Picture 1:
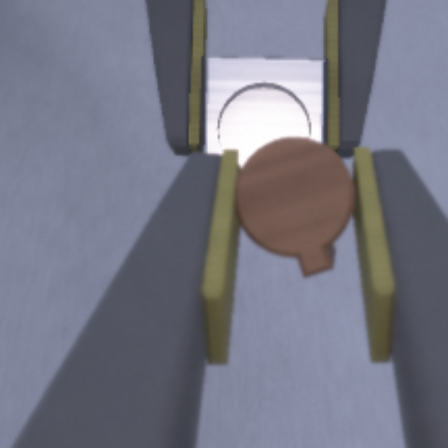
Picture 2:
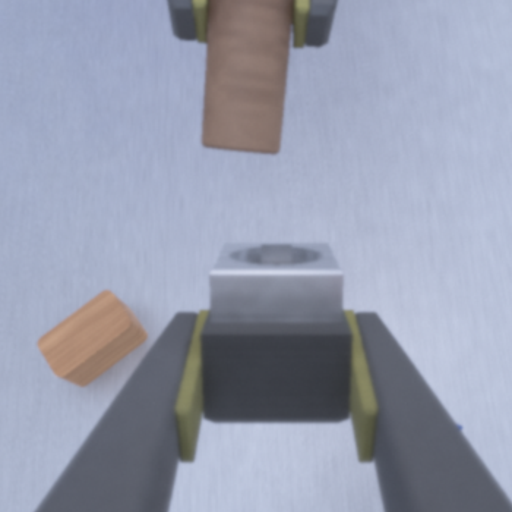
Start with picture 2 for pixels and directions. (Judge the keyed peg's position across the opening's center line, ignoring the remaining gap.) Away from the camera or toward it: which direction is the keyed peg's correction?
Toward the camera.
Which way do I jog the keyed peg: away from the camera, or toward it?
toward
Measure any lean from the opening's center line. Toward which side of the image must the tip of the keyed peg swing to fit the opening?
Right
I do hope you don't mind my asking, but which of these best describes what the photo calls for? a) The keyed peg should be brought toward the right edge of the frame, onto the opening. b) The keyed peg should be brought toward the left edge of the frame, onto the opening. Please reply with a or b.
a
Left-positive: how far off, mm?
6 mm
